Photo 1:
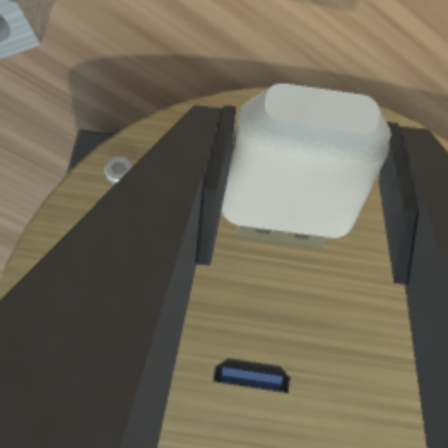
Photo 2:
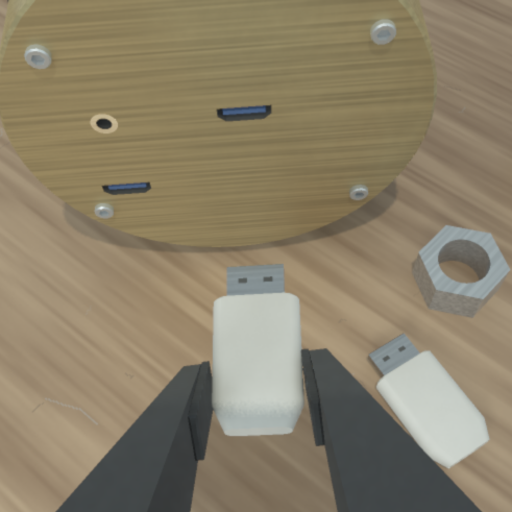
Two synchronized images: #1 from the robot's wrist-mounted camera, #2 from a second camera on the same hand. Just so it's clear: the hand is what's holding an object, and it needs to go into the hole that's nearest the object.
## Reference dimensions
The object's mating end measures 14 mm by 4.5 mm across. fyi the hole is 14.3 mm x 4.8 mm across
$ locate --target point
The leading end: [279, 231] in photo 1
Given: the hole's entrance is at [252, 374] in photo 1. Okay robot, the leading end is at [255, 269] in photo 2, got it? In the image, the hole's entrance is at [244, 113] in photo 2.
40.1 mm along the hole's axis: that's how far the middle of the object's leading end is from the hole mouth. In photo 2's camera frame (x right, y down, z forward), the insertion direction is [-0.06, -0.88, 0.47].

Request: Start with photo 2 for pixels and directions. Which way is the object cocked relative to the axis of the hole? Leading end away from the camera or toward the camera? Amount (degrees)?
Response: Toward, 1 degree

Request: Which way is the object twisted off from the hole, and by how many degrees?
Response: Counterclockwise, 3°

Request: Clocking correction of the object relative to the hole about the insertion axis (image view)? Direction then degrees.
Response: CW 3 deg

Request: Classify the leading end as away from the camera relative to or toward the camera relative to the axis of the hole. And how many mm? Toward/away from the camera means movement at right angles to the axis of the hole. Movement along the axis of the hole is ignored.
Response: Away, 12.6 mm

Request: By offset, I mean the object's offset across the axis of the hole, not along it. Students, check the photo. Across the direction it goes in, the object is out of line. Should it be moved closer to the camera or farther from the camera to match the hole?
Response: Closer

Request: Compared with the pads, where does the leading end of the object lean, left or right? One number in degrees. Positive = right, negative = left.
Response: 5
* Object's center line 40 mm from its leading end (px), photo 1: [320, 113]
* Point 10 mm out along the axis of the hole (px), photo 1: [256, 359]
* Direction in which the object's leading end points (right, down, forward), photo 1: [-0.17, 0.55, 0.82]
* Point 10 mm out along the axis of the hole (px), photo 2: [246, 142]
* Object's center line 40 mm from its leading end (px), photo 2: [258, 425]
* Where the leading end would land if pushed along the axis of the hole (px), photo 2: [247, 146]
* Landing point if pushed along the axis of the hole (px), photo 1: [261, 309]

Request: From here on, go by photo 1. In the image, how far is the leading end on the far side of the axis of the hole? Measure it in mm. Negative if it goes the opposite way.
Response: 12.5
